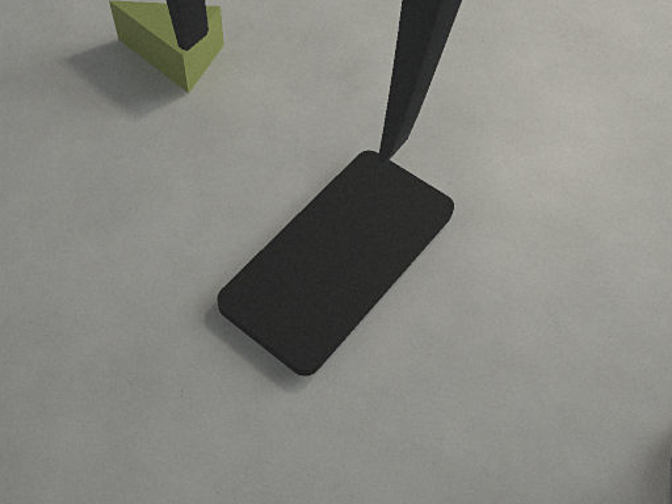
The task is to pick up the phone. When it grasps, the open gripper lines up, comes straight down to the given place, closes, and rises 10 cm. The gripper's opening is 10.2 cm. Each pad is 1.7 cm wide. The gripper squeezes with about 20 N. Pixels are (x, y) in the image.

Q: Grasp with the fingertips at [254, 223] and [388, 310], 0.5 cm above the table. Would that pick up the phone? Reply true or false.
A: true
